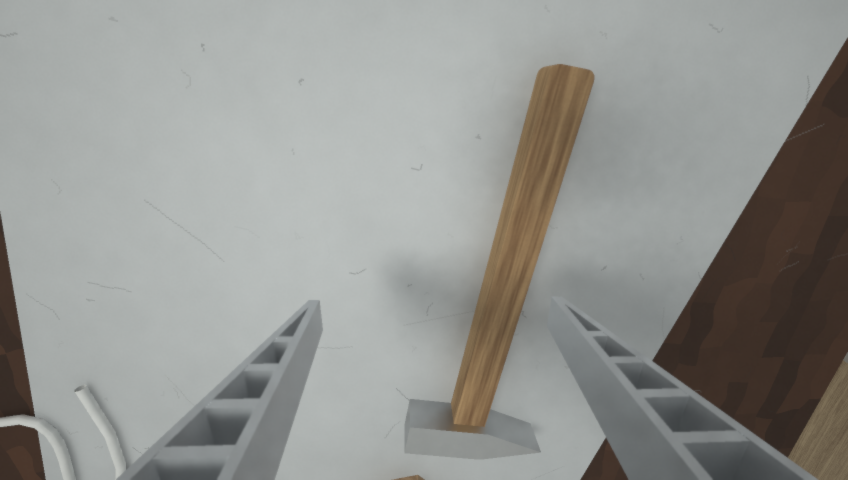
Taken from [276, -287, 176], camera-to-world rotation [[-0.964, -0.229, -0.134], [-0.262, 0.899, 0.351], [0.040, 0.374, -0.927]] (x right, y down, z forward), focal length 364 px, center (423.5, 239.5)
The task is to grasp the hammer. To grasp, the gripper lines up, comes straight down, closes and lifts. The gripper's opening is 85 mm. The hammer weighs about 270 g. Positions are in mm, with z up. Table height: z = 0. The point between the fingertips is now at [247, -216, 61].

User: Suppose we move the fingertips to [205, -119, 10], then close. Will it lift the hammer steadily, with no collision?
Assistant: Yes

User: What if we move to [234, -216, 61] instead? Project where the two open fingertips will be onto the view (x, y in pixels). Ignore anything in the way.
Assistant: [357, 322] and [581, 318]

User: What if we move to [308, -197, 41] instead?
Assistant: [178, 296] and [383, 293]

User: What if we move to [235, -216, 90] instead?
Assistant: [341, 377] and [618, 371]
